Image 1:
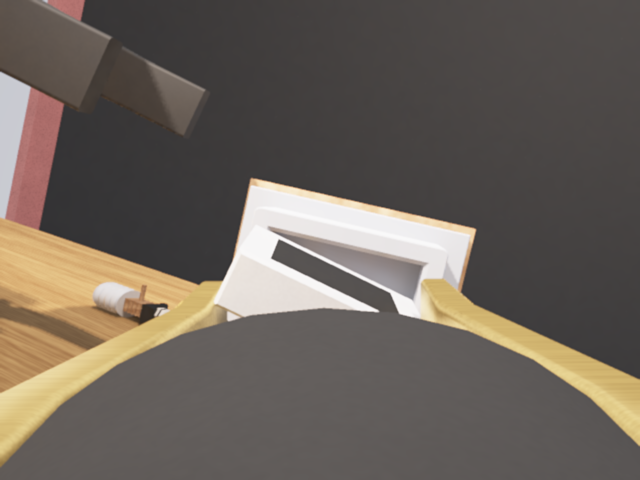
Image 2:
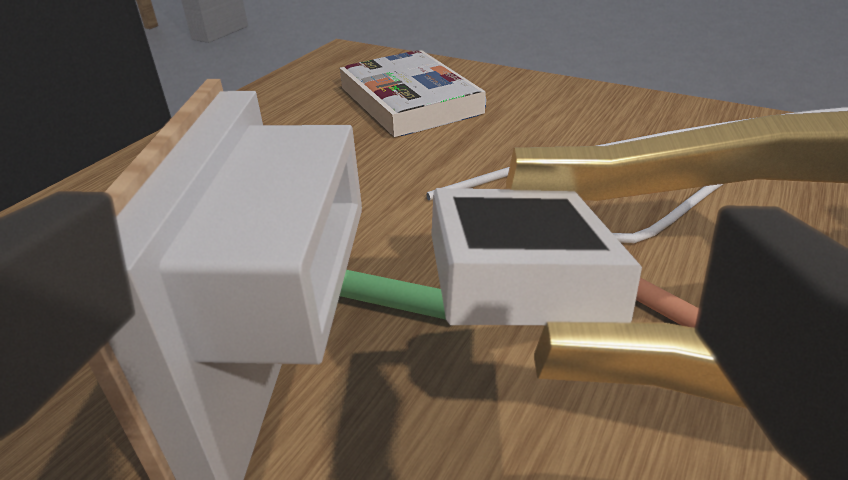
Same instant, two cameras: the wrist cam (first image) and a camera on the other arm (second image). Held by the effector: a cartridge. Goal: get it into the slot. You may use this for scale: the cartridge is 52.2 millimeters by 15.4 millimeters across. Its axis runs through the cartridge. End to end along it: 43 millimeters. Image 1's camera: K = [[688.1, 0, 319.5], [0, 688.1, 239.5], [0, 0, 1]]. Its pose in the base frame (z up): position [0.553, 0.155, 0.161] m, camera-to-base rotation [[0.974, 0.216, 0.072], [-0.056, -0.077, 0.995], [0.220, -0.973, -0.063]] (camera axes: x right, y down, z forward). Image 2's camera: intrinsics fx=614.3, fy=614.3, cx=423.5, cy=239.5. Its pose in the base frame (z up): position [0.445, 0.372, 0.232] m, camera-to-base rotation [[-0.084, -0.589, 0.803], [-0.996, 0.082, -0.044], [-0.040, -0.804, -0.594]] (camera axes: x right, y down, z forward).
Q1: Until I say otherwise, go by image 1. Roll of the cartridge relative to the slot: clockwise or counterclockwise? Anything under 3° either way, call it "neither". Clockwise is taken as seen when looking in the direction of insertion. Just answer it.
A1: clockwise
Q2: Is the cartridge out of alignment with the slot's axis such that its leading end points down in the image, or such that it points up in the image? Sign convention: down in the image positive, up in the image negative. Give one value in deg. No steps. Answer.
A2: -6.3
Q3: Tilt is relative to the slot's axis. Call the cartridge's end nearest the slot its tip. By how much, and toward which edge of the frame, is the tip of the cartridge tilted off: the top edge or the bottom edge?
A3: 6.3° toward the top edge
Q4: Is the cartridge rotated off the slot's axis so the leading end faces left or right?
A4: left
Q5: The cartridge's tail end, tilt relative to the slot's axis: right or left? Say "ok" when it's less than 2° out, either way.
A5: right
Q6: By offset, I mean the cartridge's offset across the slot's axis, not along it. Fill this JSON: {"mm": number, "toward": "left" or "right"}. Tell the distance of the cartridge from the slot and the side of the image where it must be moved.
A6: {"mm": 3.9, "toward": "right"}
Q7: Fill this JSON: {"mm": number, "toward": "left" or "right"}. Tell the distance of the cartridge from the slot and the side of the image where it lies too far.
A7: {"mm": 3.9, "toward": "left"}
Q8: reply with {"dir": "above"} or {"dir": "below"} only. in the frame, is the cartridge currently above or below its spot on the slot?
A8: {"dir": "below"}
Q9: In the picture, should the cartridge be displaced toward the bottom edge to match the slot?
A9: No
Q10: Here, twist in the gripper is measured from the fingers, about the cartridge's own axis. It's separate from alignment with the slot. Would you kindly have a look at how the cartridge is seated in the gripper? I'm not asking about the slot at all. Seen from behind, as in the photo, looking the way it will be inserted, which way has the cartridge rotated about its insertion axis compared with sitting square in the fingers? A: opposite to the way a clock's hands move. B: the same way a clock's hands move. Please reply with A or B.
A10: B
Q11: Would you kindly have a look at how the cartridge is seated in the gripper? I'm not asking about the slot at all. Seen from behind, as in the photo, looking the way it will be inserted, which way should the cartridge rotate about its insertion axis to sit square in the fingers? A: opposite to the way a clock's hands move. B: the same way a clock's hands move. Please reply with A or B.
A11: A
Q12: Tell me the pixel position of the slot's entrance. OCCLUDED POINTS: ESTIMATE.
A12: (341,272)
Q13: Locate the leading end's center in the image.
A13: (323,284)
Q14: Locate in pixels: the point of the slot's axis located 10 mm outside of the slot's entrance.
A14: (339,274)
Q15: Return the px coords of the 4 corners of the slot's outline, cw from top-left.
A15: (270,230), (424,266), (412,314), (260,277)
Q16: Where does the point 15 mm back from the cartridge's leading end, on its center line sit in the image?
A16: (323,296)
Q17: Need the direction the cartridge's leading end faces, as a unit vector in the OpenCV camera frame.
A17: [0.00, -0.15, 0.99]
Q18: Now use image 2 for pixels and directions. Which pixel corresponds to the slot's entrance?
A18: (338,231)
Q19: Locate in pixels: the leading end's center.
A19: (438,247)
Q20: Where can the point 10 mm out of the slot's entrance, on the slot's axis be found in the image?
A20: (375,232)
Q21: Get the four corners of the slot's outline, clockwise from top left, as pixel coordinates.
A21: (350,155), (356,203), (322,325), (312,271)
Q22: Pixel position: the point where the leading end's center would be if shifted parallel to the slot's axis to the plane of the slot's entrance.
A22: (336,246)
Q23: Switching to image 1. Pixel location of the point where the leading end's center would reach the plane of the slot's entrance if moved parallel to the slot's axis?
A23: (330,276)
